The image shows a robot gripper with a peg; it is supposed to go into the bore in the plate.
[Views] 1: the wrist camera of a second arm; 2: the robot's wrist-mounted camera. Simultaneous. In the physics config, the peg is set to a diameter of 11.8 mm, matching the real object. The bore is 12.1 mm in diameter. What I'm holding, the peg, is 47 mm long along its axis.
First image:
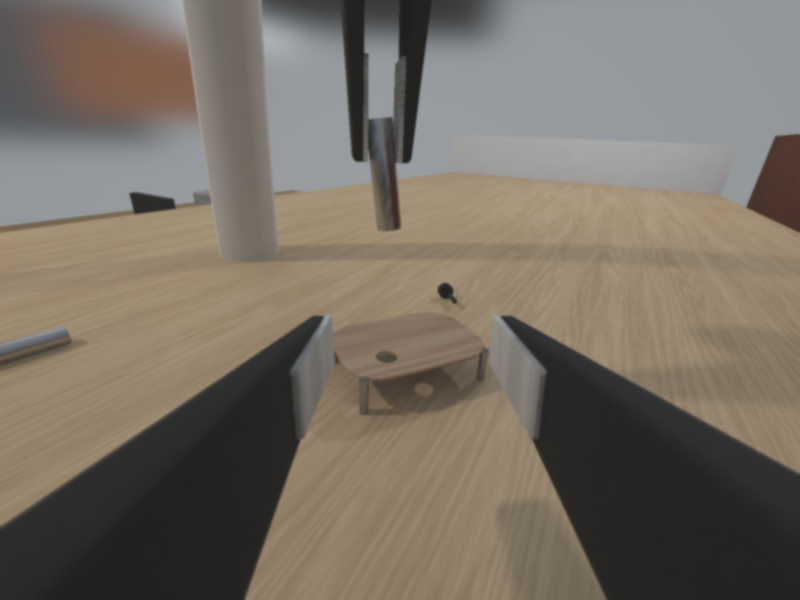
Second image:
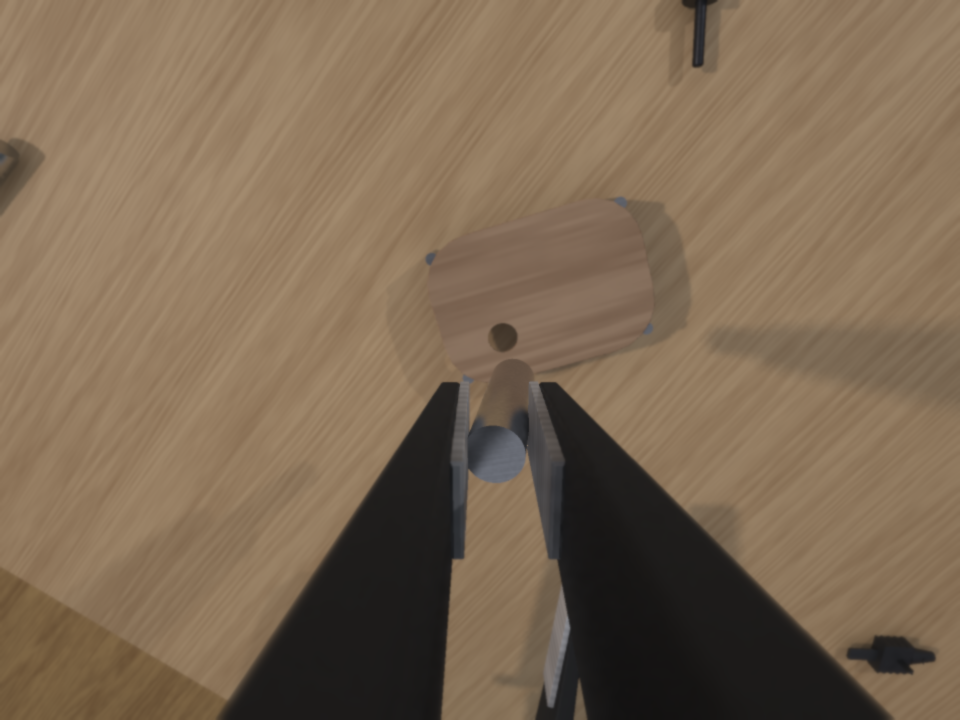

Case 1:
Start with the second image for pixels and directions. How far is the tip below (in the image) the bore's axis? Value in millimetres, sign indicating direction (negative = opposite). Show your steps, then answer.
Tip at (513,379), bore at (502,337)
Gap along the axis ≈ 69.5 mm
Pushed straight in, it lands at (503,327)
Its miss has a component of 10.1 px toward the top of the picture
Scale that way ≈ 2.44 px/mm
Offset = 10.1 / 2.44 = 4.1 mm
Answer: -4.1
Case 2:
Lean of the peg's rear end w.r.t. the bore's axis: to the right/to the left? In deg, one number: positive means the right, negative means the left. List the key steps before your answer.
Tip at (513,379)
30 mm back along its center line: (502,420)
If it were straight, that would be at (520,420)
The difference has a component of 18.0 px to the left
At about 4.57 px/mm, that's 18.0 / 4.57 = 3.9 mm
Its rear end leans asin(3.9 / 30) = 7° that way, so its tip points to the right
Answer: -7
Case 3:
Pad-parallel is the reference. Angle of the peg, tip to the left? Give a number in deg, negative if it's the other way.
-8
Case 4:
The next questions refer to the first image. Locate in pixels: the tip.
(389,228)
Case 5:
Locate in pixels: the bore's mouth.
(386,356)
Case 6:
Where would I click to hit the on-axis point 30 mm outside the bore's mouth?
(388,306)
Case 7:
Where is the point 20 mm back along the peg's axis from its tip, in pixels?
(385,184)
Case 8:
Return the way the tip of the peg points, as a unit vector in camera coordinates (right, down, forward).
[0.09, 0.90, 0.42]
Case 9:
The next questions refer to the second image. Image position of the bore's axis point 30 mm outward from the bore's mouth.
(506,357)
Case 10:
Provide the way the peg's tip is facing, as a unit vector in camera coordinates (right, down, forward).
[0.13, -0.26, 0.96]
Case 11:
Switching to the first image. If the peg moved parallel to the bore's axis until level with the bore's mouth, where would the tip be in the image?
(385,352)
